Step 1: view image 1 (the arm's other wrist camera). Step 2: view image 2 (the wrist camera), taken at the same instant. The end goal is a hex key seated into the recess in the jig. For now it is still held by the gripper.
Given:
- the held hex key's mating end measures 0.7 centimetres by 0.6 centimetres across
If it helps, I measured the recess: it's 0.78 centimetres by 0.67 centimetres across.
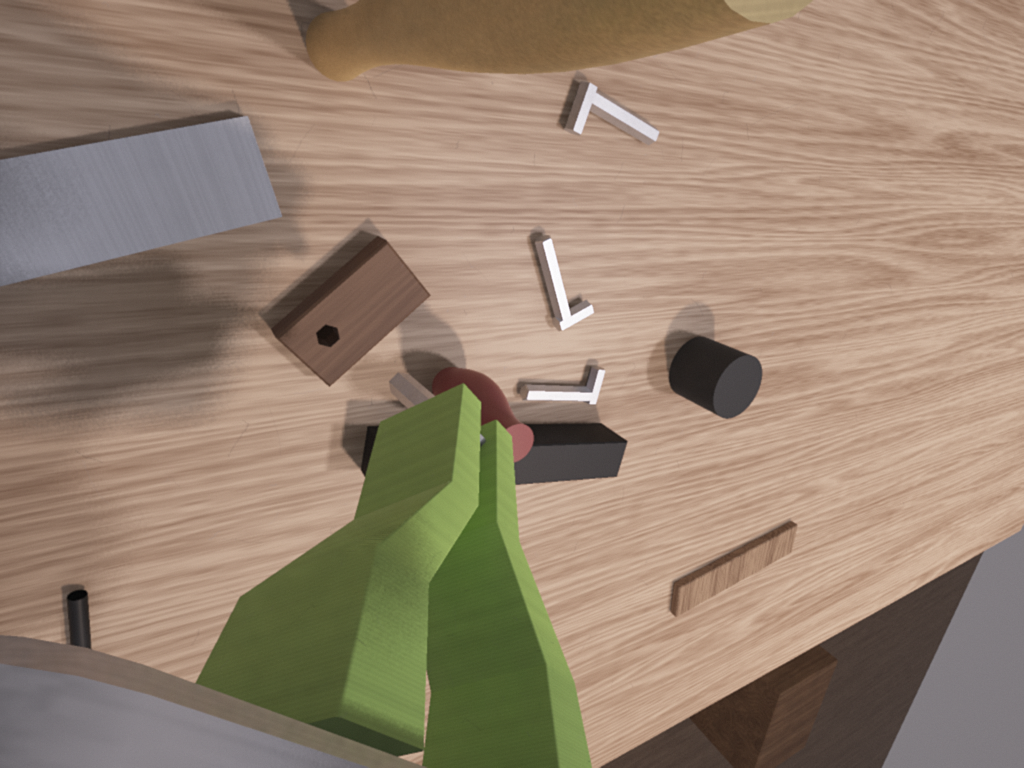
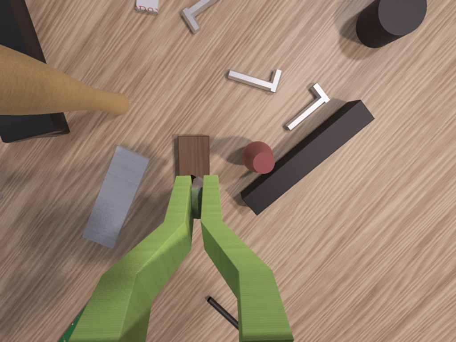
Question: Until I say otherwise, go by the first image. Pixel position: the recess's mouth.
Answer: (328, 335)
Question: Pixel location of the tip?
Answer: (399, 382)
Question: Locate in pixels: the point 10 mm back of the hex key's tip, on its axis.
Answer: (415, 397)
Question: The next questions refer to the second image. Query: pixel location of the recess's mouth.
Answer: (191, 179)
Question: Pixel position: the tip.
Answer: (198, 181)
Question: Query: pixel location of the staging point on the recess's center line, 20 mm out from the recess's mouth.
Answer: (188, 185)
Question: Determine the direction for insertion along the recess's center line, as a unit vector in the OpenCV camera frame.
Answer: [-0.02, -0.18, 0.98]
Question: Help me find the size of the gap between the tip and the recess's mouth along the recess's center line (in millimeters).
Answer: 36.6 mm
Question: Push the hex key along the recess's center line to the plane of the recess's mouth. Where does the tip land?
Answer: (203, 171)
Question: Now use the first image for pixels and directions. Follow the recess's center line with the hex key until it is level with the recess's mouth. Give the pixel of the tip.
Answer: (361, 341)
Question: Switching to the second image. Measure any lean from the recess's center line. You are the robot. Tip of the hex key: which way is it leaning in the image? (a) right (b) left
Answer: b
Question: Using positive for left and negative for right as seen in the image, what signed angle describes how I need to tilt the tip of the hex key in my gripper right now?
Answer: -5°
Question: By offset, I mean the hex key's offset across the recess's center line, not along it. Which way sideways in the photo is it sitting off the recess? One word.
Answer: right
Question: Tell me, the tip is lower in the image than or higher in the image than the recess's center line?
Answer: higher
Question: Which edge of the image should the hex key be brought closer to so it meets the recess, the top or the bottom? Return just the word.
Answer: bottom
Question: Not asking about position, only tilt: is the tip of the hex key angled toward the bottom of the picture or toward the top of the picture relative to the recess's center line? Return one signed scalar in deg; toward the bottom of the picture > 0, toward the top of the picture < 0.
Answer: 3
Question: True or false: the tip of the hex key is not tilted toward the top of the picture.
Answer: True
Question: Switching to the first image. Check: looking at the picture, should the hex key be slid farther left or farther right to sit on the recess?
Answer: Farther left
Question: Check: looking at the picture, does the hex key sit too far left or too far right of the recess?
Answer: Too far right
